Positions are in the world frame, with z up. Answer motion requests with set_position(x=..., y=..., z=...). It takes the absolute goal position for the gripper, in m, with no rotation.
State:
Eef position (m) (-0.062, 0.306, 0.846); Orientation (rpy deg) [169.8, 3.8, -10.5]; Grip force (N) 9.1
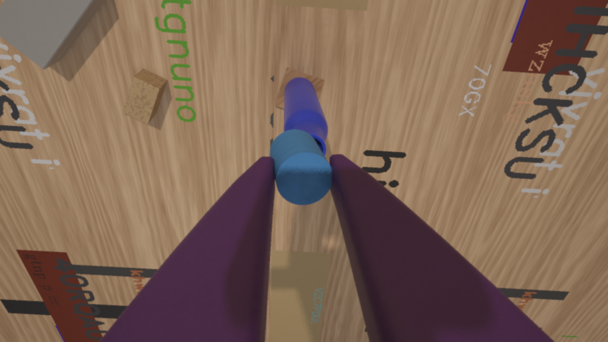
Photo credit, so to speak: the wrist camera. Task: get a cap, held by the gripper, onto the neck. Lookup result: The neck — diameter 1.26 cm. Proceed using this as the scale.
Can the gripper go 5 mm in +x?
set_position(x=-0.057, y=0.306, z=0.846)
